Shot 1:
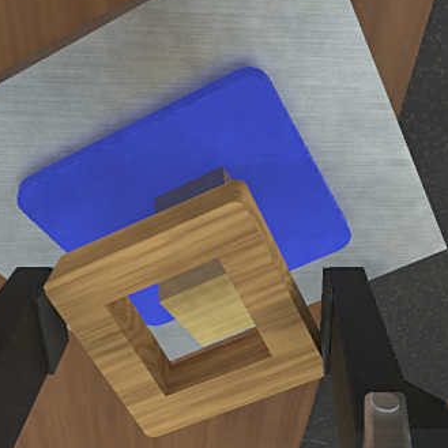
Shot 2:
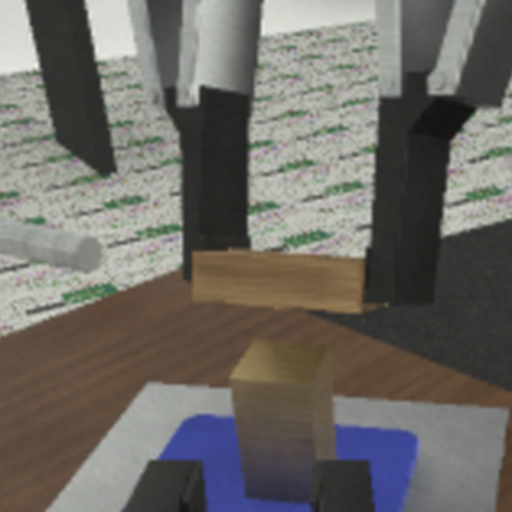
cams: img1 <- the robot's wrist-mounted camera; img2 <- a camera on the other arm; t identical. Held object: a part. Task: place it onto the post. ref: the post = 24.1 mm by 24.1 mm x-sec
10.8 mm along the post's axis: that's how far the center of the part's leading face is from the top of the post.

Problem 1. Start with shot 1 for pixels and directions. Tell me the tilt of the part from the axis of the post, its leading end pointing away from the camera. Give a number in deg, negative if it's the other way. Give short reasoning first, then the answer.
Leading end at [195, 301]
10 mm back along its center line: [191, 323]
If it were straight, that would be at [198, 333]
The difference has a component of 8.6 px closer to the camera
At about 2.6 px/mm, that's 8.6 / 2.6 = 3.3 mm
Its back end leans asin(3.3 / 10) = 19° that way, so its leading end points farther from the camera
=> 19

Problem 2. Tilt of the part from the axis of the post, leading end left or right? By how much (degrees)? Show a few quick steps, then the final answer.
Leading end at [195, 301]
10 mm back along its center line: [191, 323]
If it were straight, that would be at [198, 333]
The difference has a component of 5.4 px left
At about 4.2 px/mm, that's 5.4 / 4.2 = 1.3 mm
Its back end leans asin(1.3 / 10) = 7° that way, so its leading end points right
=> Right, 7 degrees

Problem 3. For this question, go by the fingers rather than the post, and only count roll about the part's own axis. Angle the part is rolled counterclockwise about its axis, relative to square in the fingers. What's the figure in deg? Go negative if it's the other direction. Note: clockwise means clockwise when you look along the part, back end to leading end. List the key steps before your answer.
Across its leading end, its midline runs from [109, 336] to [286, 264]
Square in the fingers, that would run from [95, 301] to [295, 301]
So it's rolled about 25° counterclockwise
=> 25

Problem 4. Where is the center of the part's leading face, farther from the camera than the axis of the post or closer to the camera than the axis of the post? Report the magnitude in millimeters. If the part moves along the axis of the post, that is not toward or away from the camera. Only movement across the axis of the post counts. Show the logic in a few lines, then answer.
Shot 1: leading end at [195, 301], post at [219, 309]
Shot 2: leading end at [299, 302], post at [280, 361]
Let g be the gap along the axis, d the offset away from shot 1's camera, and s the offset to the right in shot 1
s ≈ -6.0 mm
In shot 1 it looks -2.7 mm out along the axis: 0.77 g + 0.64 d + 0.01 s = -2.7
In shot 2 it looks 17.2 mm out along the axis: 0.89 g - 0.34 d - 0.32 s = 17.2
Solving: g = 10.7 mm, d = -17.0 mm
=> Closer, 17.0 mm

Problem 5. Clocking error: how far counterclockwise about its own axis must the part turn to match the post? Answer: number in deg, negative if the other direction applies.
2
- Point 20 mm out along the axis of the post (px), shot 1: [226, 368]
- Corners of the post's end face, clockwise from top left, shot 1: [159, 302], [237, 268], [275, 316], [202, 346]
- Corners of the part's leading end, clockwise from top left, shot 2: [188, 300], [249, 291], [396, 303], [360, 314]
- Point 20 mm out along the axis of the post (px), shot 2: [274, 298]
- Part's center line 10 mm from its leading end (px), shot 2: [300, 268]
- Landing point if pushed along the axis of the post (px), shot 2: [301, 334]
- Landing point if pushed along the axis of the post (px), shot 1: [192, 270]

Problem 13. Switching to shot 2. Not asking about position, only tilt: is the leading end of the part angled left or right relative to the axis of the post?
Left

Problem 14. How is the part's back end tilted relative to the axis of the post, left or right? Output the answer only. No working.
Right
